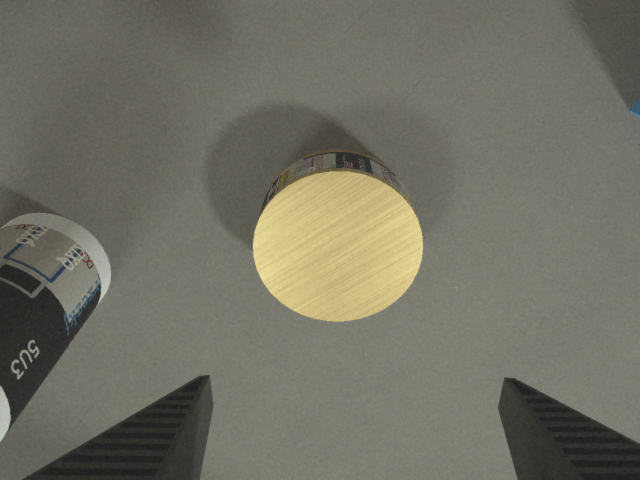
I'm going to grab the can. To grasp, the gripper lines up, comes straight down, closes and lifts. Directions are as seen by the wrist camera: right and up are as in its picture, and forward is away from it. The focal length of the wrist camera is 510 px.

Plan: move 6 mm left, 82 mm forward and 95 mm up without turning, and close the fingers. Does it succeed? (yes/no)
no

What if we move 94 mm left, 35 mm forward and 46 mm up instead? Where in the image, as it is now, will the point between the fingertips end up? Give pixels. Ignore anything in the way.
(112, 248)
